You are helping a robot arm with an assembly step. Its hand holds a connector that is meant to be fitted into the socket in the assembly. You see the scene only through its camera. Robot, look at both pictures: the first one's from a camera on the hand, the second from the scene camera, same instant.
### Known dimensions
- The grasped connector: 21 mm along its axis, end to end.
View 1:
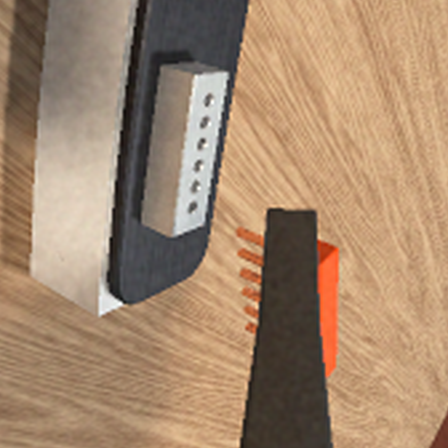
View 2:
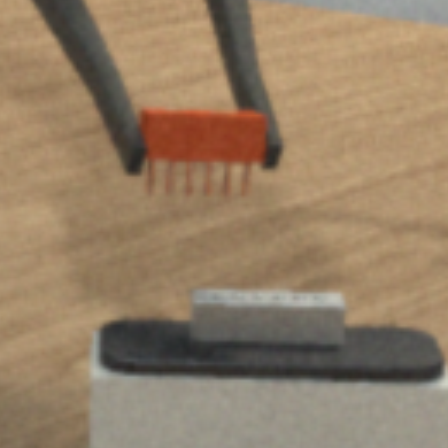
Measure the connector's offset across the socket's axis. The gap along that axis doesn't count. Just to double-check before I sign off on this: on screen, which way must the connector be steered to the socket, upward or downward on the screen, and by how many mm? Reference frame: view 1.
Upward, 21 mm

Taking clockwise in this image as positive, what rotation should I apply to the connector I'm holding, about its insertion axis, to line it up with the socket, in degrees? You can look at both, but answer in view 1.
+18°

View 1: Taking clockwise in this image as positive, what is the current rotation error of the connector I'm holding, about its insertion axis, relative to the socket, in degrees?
-18°

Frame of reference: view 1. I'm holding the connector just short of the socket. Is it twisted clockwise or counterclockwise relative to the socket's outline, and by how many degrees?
Counterclockwise, 18 degrees.

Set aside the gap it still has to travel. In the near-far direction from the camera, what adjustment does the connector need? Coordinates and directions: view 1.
Move it farther from the camera.

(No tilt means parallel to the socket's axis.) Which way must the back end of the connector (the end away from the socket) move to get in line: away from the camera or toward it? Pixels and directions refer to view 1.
Away from the camera
